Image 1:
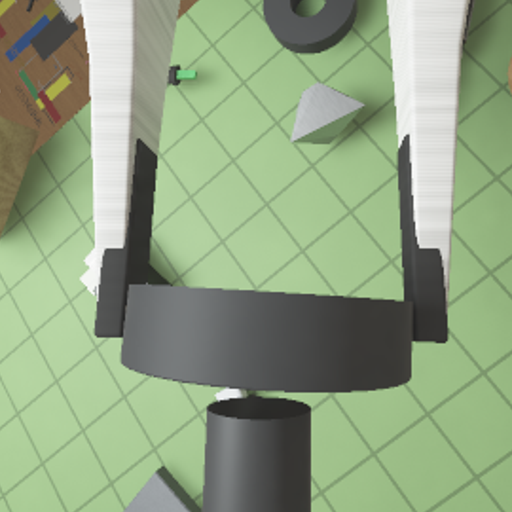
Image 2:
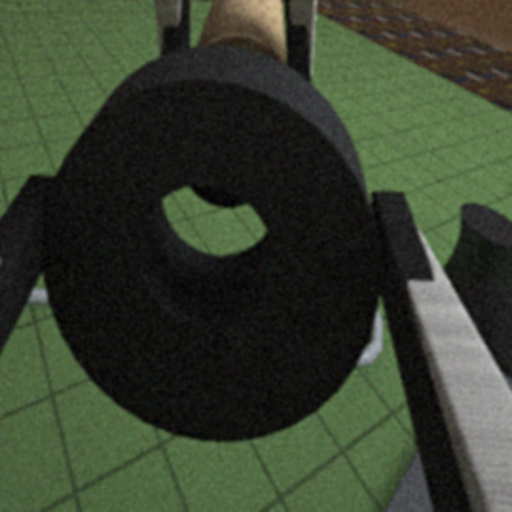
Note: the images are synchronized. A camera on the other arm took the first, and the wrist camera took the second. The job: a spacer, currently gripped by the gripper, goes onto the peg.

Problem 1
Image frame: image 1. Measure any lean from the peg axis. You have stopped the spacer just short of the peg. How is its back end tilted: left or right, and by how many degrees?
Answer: Right, 3°
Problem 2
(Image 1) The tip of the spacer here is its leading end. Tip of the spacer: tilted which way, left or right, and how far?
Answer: 3° to the left
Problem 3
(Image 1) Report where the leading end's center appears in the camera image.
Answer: (266,364)
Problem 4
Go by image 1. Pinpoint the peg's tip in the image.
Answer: (259,407)
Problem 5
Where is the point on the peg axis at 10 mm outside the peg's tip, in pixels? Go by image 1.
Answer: (260,346)
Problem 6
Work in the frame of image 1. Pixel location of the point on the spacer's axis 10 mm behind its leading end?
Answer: (270,307)
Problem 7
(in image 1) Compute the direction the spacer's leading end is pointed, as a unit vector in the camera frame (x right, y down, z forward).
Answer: [-0.06, 0.98, -0.21]
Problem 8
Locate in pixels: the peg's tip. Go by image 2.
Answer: (227,158)
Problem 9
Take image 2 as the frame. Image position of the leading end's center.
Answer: (218,194)
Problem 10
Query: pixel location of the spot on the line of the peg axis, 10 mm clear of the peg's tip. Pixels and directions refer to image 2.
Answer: (221,197)
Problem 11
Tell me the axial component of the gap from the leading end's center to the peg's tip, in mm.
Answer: 7 mm
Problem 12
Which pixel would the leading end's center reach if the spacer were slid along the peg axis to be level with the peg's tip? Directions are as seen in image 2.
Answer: (221,168)
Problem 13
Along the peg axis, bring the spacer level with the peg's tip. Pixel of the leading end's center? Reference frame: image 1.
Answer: (265,404)
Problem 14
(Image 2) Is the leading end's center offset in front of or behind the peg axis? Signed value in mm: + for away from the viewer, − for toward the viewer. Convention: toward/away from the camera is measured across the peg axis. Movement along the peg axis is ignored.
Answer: +2
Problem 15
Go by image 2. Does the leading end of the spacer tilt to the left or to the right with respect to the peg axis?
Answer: right
